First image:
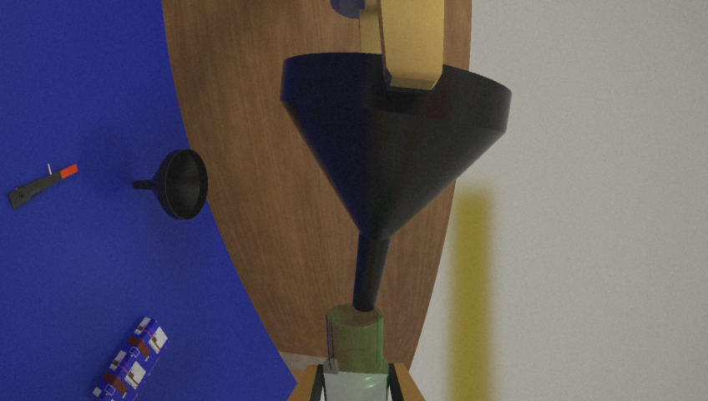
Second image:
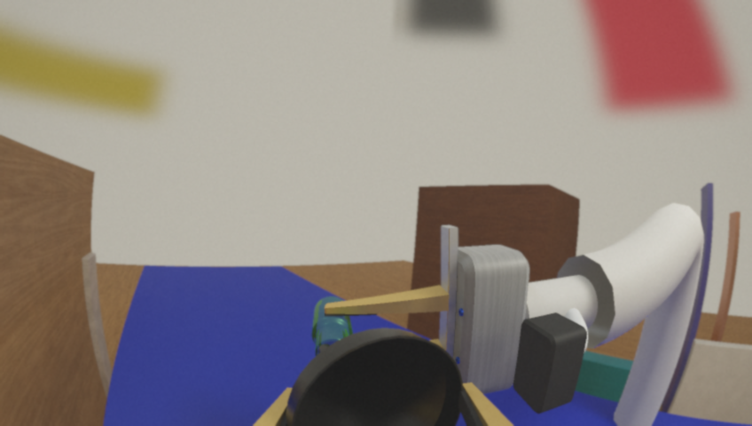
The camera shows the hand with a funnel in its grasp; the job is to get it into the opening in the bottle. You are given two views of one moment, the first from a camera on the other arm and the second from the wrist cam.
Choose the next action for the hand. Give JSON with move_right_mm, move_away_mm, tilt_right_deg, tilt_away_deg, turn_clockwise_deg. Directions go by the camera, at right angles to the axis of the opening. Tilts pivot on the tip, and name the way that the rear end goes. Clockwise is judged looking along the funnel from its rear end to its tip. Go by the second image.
{"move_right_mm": 4.3, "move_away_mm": 3.2, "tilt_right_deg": -15, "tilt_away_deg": 9, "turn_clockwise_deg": 0}
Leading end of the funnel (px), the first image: [363, 304]
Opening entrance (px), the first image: [354, 314]
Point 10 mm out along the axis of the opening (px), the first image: [353, 288]
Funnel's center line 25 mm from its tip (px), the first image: [373, 246]
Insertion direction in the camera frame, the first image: [0.02, 1.00, 0.07]
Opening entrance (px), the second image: [333, 354]
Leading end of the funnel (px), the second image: [325, 350]
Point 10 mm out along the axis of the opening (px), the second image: [333, 362]
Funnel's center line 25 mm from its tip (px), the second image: [338, 367]
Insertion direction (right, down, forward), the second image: [-0.15, -0.04, 0.99]
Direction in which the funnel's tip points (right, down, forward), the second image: [-0.41, 0.10, 0.91]
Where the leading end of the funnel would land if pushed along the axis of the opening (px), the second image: [325, 349]
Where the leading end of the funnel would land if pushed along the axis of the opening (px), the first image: [363, 309]
